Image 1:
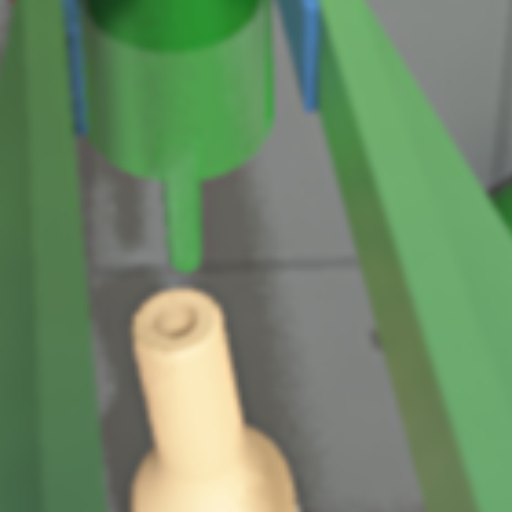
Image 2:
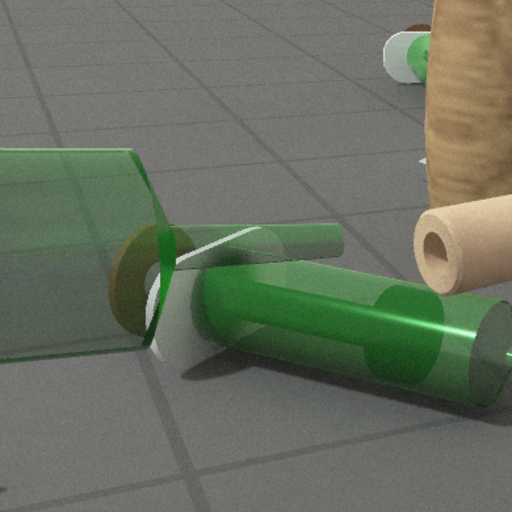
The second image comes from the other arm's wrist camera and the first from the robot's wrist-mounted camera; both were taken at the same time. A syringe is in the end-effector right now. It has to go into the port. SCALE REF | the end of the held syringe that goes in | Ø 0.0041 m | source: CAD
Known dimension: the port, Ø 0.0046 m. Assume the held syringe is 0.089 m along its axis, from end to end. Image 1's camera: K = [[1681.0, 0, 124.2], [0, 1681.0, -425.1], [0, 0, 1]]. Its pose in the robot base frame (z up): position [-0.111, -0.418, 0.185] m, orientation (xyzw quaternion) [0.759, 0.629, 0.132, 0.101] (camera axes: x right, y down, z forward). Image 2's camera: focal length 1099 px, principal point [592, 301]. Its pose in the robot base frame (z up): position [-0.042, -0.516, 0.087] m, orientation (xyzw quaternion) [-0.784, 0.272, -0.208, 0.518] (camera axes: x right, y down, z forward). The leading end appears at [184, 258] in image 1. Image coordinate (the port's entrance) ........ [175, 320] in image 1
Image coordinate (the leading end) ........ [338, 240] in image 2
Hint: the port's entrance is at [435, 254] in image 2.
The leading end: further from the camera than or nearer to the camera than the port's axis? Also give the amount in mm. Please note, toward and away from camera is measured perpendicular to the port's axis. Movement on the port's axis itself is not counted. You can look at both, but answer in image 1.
Nearer, 2.7 mm
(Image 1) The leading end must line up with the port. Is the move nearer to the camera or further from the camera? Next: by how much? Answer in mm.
Further, 2.7 mm
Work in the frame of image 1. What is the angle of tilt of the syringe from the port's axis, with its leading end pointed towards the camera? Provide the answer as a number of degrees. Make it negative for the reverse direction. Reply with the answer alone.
-6
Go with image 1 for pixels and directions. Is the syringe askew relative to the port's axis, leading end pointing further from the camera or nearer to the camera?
Further
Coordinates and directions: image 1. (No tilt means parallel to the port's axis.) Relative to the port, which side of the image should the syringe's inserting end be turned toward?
Right
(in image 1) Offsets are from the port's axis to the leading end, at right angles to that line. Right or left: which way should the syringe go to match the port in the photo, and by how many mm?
Left, 2.1 mm
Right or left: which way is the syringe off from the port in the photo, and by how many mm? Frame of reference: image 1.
Right, 2.1 mm
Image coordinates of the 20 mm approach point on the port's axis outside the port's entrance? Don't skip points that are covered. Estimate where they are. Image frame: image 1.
[142, 159]
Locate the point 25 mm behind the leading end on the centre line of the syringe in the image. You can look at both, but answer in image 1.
[175, 58]
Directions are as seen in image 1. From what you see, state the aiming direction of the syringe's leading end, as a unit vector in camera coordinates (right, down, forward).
[0.05, 0.91, 0.42]
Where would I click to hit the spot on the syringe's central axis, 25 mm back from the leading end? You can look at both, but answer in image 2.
[57, 253]
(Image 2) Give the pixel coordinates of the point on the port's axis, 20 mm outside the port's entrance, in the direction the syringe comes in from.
[249, 294]
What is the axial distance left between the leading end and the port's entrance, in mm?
9.7 mm
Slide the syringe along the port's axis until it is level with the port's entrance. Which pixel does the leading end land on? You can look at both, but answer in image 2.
[423, 223]
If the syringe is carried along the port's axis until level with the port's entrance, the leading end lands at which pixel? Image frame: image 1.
[200, 335]
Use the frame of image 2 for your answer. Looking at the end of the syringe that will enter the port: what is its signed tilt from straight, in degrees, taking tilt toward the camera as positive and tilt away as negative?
4°
